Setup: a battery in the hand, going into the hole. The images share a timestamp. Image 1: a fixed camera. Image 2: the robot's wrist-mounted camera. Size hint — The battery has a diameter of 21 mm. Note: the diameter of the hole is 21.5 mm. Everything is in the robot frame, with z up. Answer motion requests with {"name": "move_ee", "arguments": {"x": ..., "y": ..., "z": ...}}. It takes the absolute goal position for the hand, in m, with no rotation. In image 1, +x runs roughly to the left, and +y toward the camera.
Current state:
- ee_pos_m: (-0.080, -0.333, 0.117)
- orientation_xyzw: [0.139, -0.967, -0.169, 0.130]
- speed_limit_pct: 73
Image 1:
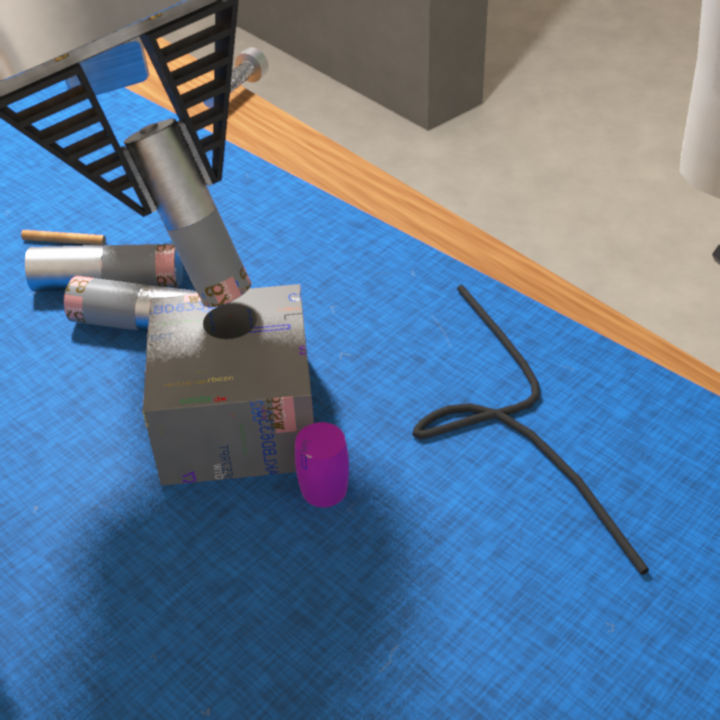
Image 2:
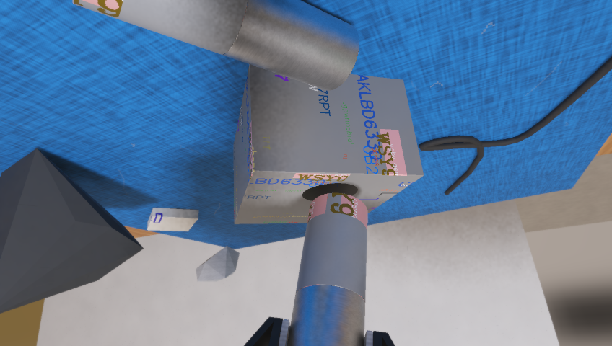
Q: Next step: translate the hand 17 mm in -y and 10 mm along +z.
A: {"name": "move_ee", "arguments": {"x": -0.080, "y": -0.350, "z": 0.127}}

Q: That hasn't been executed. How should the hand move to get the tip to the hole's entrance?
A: {"name": "move_ee", "arguments": {"x": -0.080, "y": -0.327, "z": 0.108}}
